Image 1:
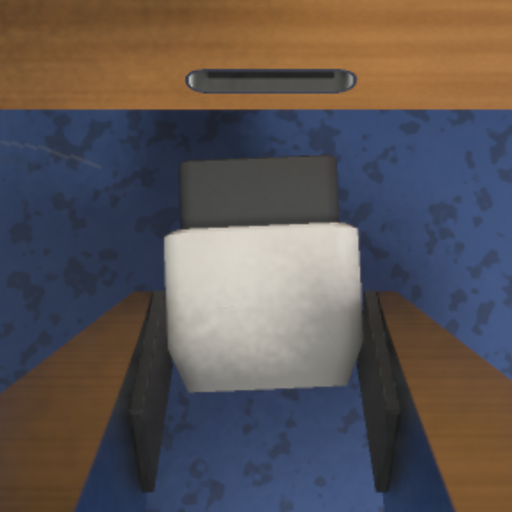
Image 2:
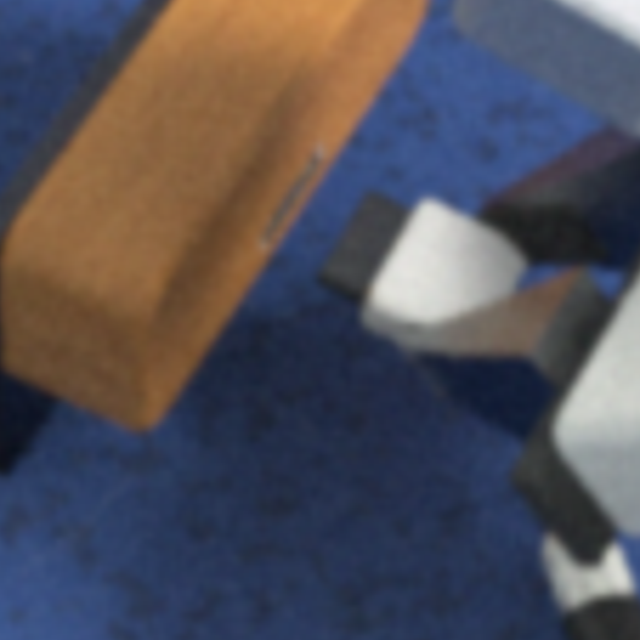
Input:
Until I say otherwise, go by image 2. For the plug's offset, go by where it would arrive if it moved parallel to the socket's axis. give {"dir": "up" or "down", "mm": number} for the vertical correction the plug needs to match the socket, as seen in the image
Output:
{"dir": "up", "mm": 2.8}
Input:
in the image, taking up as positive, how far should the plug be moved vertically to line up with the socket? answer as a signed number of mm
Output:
+2.8 mm
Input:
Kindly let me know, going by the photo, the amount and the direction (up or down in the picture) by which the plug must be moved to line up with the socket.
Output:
Up, 2.8 mm
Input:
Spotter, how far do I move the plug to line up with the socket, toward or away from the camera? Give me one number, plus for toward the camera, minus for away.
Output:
+0.8 mm
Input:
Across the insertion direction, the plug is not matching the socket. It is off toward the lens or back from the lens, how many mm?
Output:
Back from the lens, 0.8 mm.
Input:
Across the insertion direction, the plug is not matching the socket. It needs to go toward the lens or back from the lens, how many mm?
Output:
Toward the lens, 0.8 mm.
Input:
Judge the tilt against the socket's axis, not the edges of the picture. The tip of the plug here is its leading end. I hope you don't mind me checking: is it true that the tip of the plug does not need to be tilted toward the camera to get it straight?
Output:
Yes
